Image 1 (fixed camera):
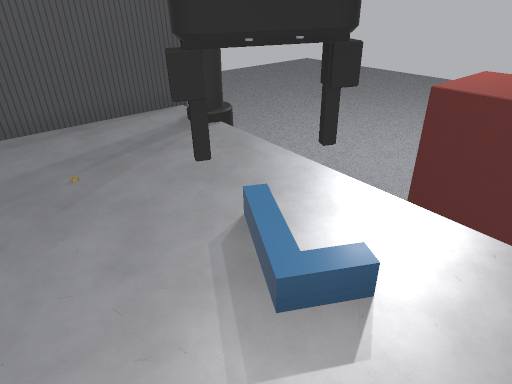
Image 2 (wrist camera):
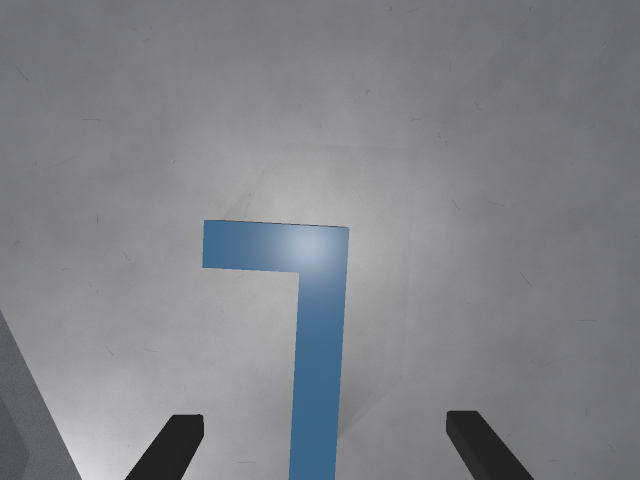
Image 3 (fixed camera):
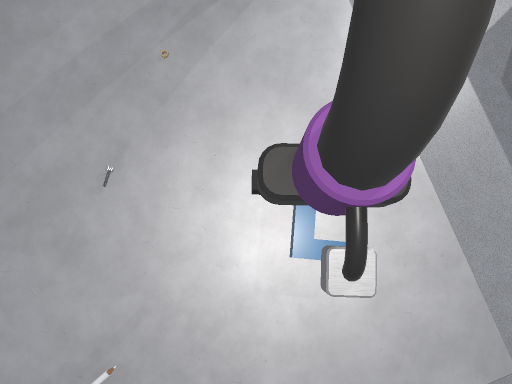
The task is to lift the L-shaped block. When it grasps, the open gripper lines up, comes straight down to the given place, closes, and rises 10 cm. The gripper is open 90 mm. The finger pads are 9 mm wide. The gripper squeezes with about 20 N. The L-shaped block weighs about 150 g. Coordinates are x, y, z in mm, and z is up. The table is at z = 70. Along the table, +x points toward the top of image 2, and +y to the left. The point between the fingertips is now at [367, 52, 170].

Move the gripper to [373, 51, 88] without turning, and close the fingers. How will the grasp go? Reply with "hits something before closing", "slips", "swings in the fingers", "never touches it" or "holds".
holds

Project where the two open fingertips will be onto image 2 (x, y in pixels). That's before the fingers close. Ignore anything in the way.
[248, 339] and [399, 337]
